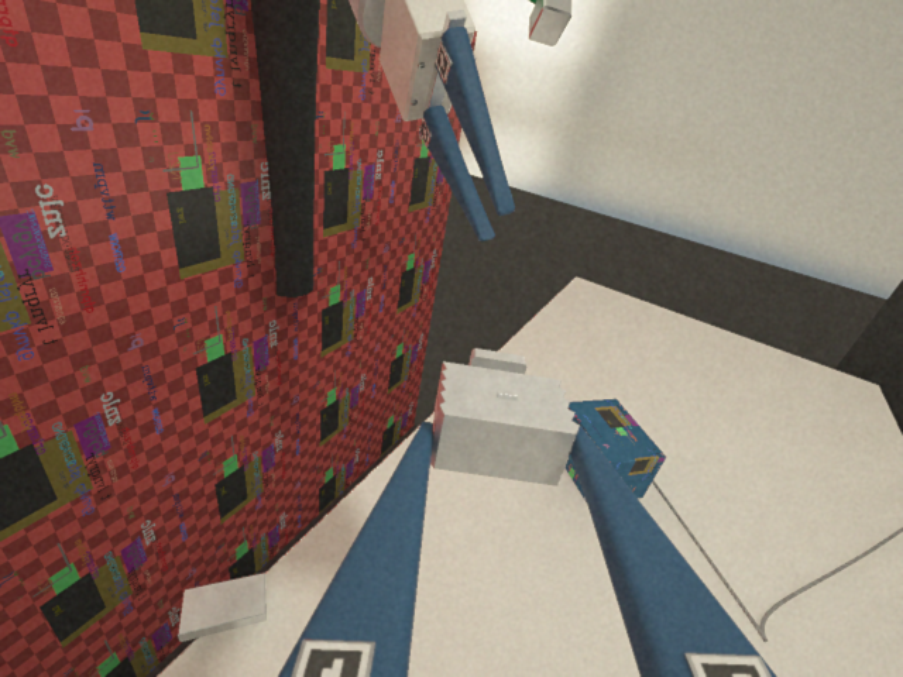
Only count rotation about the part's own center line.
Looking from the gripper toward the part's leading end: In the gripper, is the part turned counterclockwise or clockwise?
Clockwise
